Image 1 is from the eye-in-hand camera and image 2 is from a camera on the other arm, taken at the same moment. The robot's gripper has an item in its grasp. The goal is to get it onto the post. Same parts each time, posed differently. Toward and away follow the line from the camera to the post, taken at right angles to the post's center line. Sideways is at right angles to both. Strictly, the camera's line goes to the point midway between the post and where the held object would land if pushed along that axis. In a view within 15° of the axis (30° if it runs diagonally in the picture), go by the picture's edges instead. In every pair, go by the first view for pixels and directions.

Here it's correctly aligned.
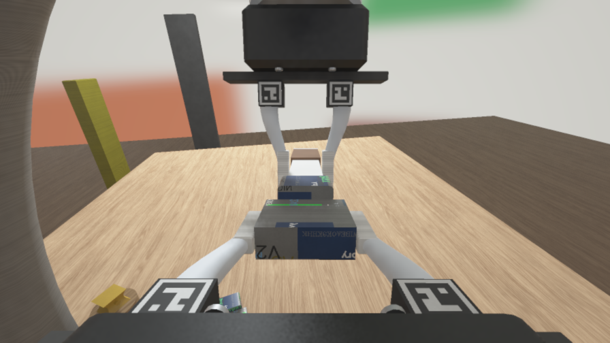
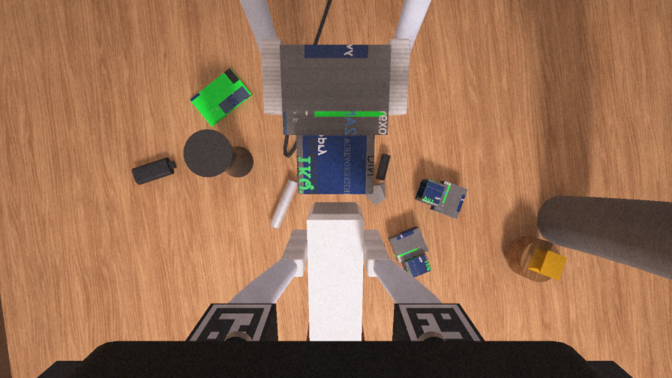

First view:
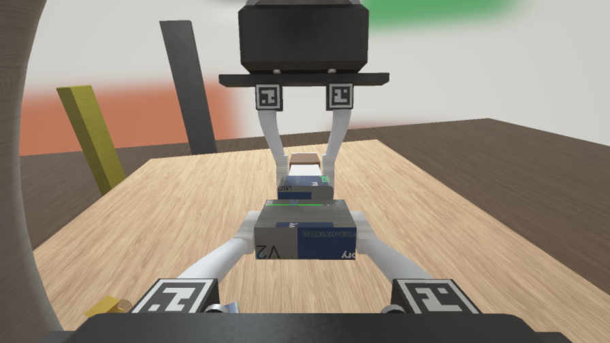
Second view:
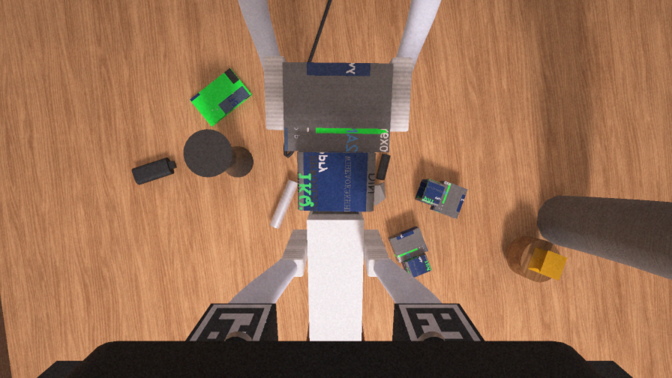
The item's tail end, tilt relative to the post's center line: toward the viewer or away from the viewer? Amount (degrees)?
away, 1°
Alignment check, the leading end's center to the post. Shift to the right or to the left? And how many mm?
right, 0.2 mm
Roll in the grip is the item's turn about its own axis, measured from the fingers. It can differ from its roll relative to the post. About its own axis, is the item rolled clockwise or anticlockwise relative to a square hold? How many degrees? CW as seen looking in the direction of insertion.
0°
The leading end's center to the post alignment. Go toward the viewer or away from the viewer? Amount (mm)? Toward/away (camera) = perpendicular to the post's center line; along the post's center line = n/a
away, 2.0 mm
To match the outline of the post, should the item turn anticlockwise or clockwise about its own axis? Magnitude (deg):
anticlockwise, 1°
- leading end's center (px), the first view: (305, 198)
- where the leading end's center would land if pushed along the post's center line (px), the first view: (305, 197)
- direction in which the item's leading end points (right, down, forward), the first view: [0.00, -0.23, 0.97]

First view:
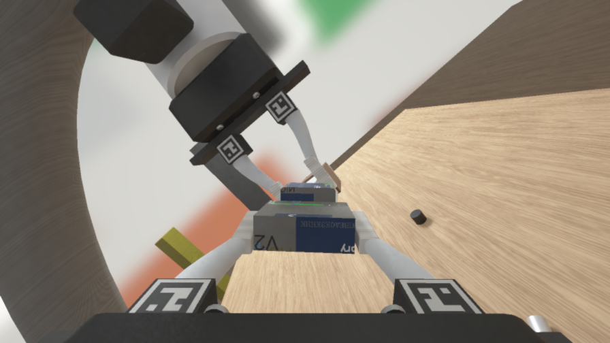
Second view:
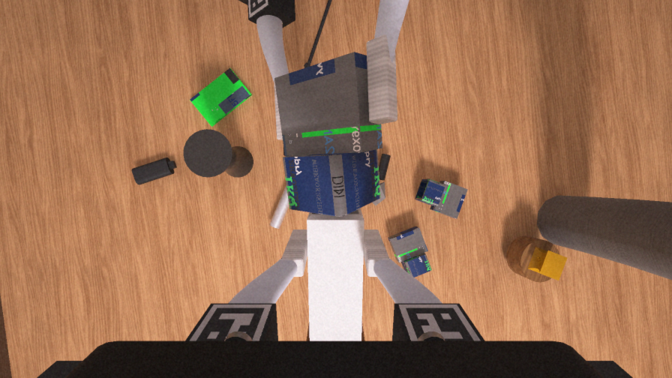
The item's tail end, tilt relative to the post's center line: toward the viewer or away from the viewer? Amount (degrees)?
toward, 5°
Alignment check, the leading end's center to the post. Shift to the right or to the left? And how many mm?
right, 1.9 mm
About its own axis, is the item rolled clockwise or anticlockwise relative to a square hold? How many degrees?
clockwise, 1°
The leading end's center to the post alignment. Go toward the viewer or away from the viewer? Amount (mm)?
away, 0.9 mm
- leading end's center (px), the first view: (309, 206)
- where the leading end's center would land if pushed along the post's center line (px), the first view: (309, 205)
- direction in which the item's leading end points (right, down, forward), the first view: [0.06, -0.07, 1.00]

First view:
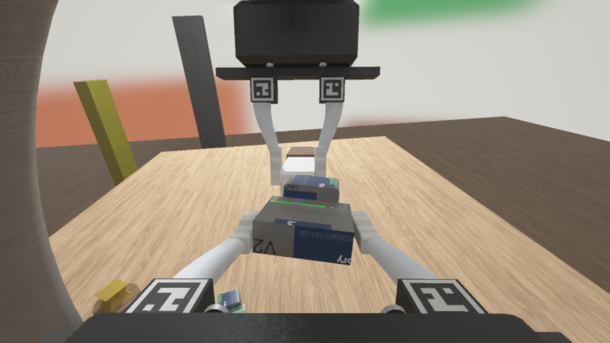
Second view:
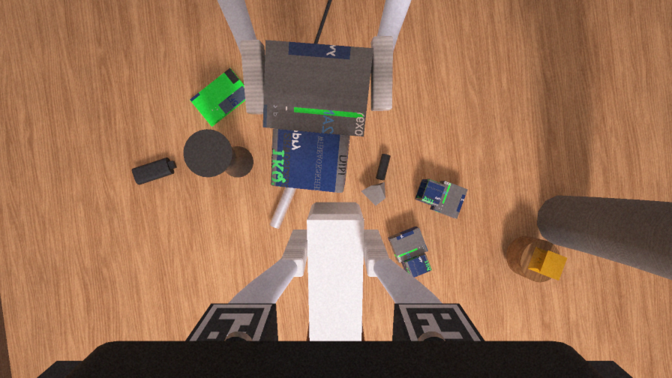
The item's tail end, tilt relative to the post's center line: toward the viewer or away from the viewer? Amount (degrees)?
0°
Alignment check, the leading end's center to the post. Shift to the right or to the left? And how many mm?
left, 11.6 mm
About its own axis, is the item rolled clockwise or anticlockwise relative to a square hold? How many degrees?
clockwise, 4°
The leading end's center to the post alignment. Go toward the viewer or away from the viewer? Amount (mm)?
toward, 2.3 mm
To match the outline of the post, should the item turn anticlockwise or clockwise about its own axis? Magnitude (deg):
anticlockwise, 4°
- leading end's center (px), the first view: (313, 199)
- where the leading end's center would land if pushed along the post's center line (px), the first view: (313, 193)
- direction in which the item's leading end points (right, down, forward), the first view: [0.12, -0.21, 0.97]
